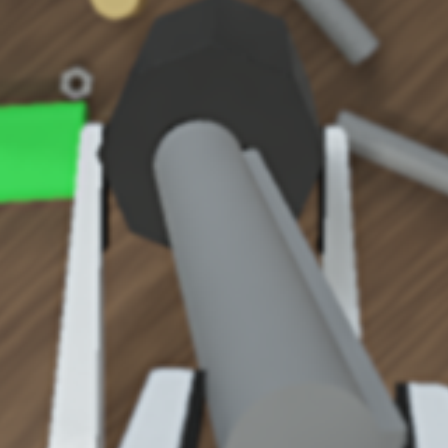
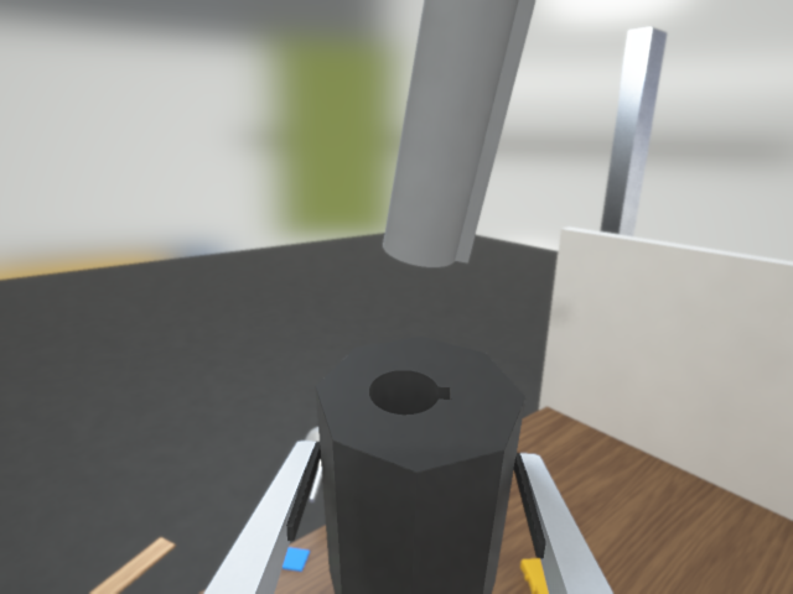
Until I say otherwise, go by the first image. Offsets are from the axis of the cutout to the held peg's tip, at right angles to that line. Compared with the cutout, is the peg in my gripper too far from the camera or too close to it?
It's too close to the camera.
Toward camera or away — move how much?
8.6 mm away from the camera.
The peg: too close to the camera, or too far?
Too close
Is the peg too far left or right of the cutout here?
right
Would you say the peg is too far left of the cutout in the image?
No
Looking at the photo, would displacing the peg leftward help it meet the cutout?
Yes
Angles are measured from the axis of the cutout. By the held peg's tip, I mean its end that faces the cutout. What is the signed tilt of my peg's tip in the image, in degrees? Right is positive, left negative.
-9°
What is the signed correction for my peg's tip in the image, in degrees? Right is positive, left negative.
9°
